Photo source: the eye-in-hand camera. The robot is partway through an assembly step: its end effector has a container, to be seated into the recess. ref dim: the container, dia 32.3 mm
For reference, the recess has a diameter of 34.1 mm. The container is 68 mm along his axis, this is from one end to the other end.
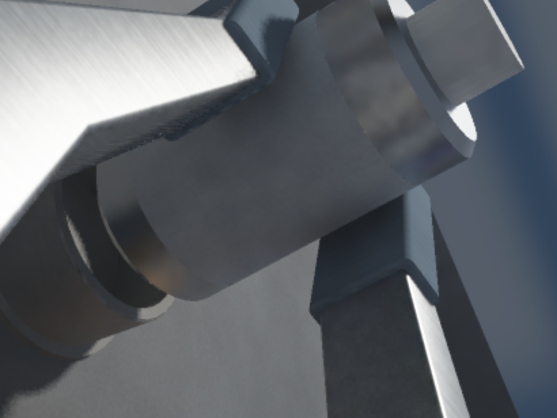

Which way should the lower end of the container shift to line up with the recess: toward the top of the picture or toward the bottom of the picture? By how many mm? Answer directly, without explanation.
Up, 2.5 mm
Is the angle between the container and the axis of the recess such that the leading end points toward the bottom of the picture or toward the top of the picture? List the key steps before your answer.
Leading end at (156, 220)
50 mm back along its center line: (399, 81)
If it were straight, that would be at (421, 119)
The difference has a component of 43.4 px toward the top of the picture
At about 6.14 px/mm, that's 43.4 / 6.14 = 7.1 mm
Its tail end leans asin(7.1 / 50) = 8° that way, so its leading end points toward the bottom of the picture
=> Down
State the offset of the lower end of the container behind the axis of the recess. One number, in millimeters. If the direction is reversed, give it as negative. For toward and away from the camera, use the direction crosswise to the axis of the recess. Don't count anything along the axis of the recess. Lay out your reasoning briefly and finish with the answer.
Leading end at (156, 220), recess at (124, 218)
Gap along the axis ≈ 8.6 mm
Pushed straight in, it lands at (114, 236)
Its miss has a component of 15.4 px toward the viewer
Scale that way ≈ 2.96 px/mm
Offset = 15.4 / 2.96 = 5.2 mm
=> -5.2
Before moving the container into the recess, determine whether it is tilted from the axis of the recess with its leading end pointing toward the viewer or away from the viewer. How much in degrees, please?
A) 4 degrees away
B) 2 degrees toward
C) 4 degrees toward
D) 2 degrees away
A
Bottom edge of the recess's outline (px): (157, 303)
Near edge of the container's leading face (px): (111, 239)
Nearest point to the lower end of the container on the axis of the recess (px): (164, 202)
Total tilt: 9 degrees
